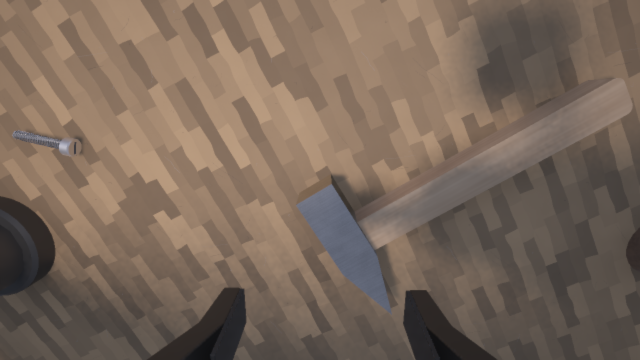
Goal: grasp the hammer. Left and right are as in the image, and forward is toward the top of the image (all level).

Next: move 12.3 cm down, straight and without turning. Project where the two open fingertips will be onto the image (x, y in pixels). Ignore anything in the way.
(287, 198) and (363, 198)

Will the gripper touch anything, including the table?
No.

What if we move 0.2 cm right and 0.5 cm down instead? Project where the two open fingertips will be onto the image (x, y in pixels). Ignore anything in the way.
(255, 296) and (407, 298)

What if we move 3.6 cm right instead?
(344, 306) and (505, 308)

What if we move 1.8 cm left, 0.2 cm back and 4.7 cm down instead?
(234, 248) and (345, 249)

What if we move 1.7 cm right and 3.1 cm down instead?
(299, 260) and (424, 261)

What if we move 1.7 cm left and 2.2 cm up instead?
(169, 352) and (364, 355)

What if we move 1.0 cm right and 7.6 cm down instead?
(294, 222) and (388, 223)

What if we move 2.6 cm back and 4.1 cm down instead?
(269, 296) and (380, 297)
